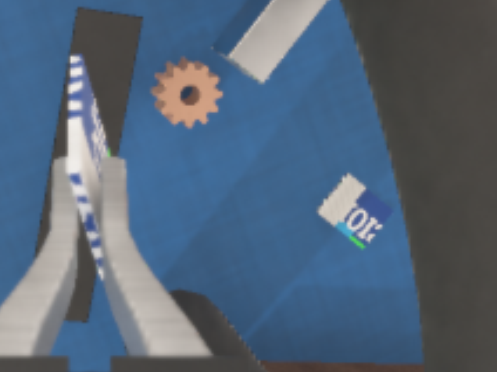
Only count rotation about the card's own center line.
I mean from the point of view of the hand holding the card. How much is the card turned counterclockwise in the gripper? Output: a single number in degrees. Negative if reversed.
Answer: 13
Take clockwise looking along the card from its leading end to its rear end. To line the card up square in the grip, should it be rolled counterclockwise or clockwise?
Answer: Counterclockwise
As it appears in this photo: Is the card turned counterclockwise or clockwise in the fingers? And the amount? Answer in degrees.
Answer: Counterclockwise, 13°
